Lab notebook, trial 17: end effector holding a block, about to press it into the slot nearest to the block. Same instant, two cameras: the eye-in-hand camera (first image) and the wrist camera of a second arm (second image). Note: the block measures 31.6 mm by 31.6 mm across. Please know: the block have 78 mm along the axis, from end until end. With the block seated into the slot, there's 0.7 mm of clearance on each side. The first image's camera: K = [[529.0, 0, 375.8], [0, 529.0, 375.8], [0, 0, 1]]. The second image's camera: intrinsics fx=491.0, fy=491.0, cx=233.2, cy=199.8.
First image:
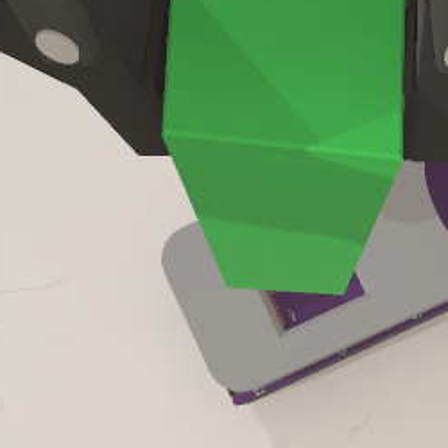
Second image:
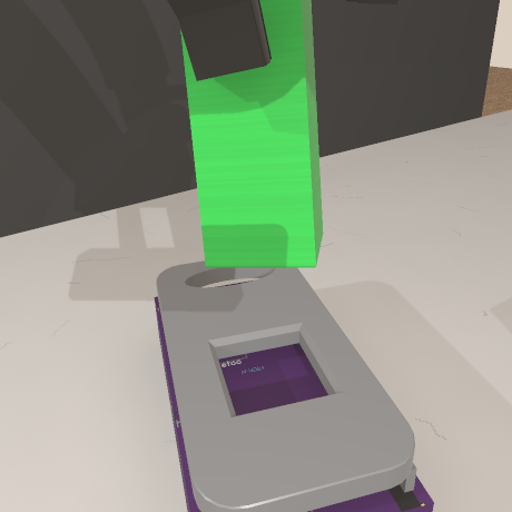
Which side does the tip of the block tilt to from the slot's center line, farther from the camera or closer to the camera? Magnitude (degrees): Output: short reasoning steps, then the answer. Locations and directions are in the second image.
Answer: If it were straight, the block would be seen about 61° from end-on
It's seen about 72° from end-on
Its top leans 72 - 61 = 11° farther from the camera, so its tip points closer to the camera
So: closer, 11°
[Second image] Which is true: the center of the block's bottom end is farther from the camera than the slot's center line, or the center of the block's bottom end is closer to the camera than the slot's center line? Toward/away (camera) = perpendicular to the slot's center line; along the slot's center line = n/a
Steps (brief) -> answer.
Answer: The second image: tip at (268, 250), slot at (271, 364)
The first image: tip at (288, 236), slot at (305, 270)
Let g be the gap along the axis, d the offset away from the second image's camera, and s the offset to the right in the second image
s ≈ -0.2 mm
In the second image it looks 33.6 mm out along the axis: 0.75 g + 0.66 d = 33.6
In the first image it looks 1.5 mm across the axis (right is positive): 0.9 d - 0.44 s = 1.5
Solving: g = 43.4 mm, d = 1.6 mm
So: farther
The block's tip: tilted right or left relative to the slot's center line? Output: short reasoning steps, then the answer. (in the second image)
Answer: Tip at (268, 250)
50 mm back along its center line: (256, 86)
If it were straight, that would be at (266, 88)
The difference has a component of 10.3 px left
At about 3.57 px/mm, that's 10.3 / 3.57 = 2.9 mm
Its top leans asin(2.9 / 50) = 3° that way, so its tip points right
So: right
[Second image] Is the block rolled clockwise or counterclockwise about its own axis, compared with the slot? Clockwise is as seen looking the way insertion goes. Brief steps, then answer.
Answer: Across its tip, its midline runs from (221, 250) to (318, 249)
Matched to the slot, that would run from (220, 257) to (314, 243)
So it's rolled about 27° clockwise
So: clockwise
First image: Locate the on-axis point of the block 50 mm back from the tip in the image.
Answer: (289, 142)
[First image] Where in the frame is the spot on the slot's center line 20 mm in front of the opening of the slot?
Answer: (296, 257)
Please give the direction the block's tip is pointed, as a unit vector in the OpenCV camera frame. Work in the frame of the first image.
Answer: [-0.17, 0.09, 0.98]
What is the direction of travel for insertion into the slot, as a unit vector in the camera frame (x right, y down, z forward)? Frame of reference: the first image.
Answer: [0.01, 0.01, 1.00]
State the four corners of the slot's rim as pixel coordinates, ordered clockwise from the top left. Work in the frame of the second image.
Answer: (214, 342), (299, 326), (336, 388), (235, 411)
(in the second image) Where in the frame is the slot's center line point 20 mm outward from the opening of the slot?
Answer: (270, 316)
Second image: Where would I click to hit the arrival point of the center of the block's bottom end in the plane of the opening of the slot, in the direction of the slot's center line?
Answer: (270, 361)
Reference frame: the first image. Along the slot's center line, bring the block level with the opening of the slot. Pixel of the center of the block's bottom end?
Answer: (309, 269)
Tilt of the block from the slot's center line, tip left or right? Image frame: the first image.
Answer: left
